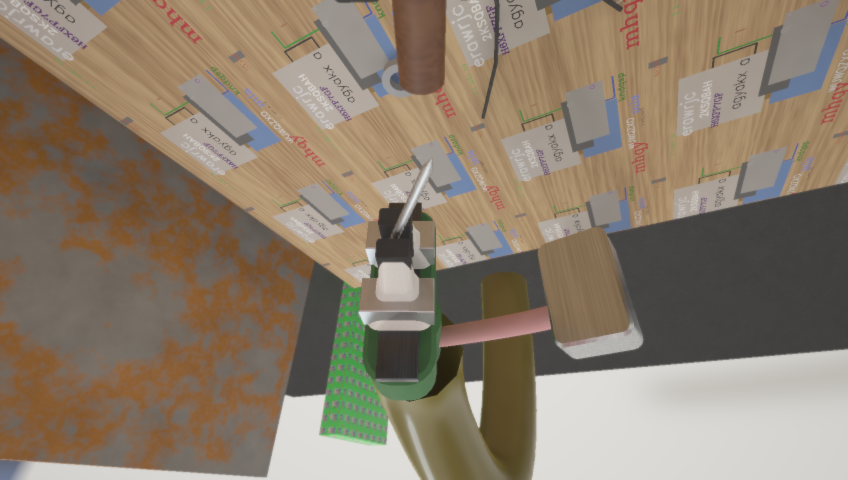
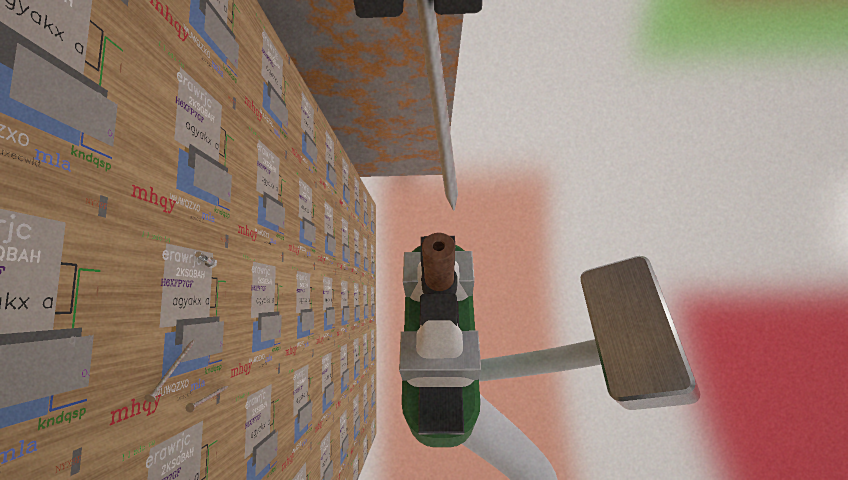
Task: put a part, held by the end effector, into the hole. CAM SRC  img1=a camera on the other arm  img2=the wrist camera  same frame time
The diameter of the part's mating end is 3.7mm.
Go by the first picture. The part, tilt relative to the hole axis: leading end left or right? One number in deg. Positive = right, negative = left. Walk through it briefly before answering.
Leading end at [432, 158]
50 mm back along its center line: [397, 230]
If it were straight, that would be at [433, 246]
The difference has a component of 35.1 px left
At about 2.43 px/mm, that's 35.1 / 2.43 = 14.4 mm
Its rear end leans asin(14.4 / 50) = 17° that way, so its leading end points right
Answer: 17
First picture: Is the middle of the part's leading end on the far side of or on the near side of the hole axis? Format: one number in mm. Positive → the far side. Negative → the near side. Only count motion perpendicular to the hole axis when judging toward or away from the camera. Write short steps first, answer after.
The first picture: leading end at [432, 158], hole at [421, 81]
The second picture: leading end at [453, 210], hole at [438, 245]
Let g be the gap along the axis, d the offset away from the first picture's camera, and s the offset to the right in the first picture
s ≈ 2.4 mm
In the first picture it looks 21.5 mm out along the axis: 0.82 g - 0.58 d + 0.01 s = 21.5
In the second picture it looks 4.8 mm across the axis (right is positive): -1.0 d - 0.03 s = 4.8
Solving: g = 22.7 mm, d = -4.9 mm
Answer: -4.9
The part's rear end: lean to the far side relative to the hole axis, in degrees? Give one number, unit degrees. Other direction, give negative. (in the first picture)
8
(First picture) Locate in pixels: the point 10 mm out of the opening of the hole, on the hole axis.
[423, 113]
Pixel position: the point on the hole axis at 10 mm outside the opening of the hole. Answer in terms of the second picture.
[438, 228]
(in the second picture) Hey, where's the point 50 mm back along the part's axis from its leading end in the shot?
[428, 21]
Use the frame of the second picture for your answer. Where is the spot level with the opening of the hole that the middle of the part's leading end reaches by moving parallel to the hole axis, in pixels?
[452, 251]
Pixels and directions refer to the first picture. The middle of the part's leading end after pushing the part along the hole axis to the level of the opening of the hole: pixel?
[431, 93]
